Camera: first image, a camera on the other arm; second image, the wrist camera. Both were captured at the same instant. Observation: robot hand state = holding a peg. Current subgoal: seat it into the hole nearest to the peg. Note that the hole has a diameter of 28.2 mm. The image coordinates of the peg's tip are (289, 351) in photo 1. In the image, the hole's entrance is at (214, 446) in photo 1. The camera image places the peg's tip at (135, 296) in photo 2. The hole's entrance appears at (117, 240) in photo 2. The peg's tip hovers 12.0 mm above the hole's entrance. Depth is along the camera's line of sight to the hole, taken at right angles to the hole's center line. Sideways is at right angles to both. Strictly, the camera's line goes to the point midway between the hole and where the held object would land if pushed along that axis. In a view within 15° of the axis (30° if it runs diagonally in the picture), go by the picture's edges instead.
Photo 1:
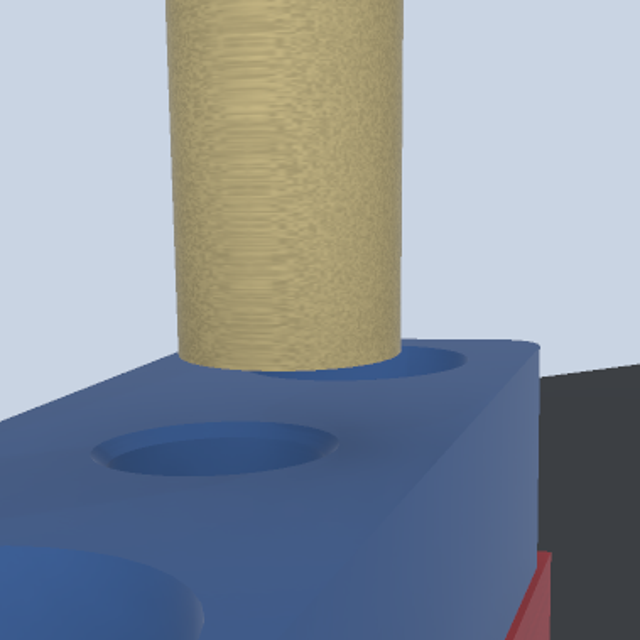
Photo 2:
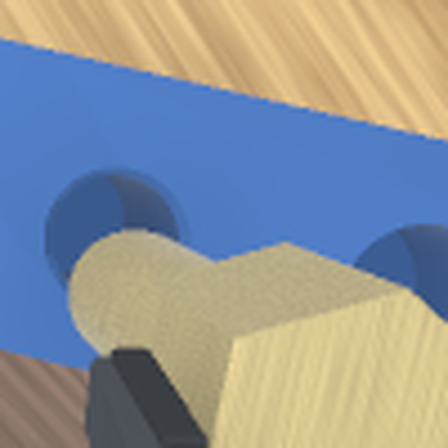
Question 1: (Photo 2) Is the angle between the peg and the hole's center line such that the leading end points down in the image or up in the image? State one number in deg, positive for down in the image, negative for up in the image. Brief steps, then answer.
Leading end at (135, 296)
50 mm back along its center line: (233, 365)
If it were straight, that would be at (238, 359)
The difference has a component of 7.9 px down in the image
At about 6.14 px/mm, that's 7.9 / 6.14 = 1.3 mm
Its rear end leans asin(1.3 / 50) = 1° that way, so its leading end points up in the image
Final answer: -1
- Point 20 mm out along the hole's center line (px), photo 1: (207, 289)
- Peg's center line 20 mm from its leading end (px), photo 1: (286, 187)
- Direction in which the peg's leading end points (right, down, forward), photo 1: [0.02, 0.96, 0.26]
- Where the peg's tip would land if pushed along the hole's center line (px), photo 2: (117, 285)
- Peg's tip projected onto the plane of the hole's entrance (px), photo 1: (292, 445)
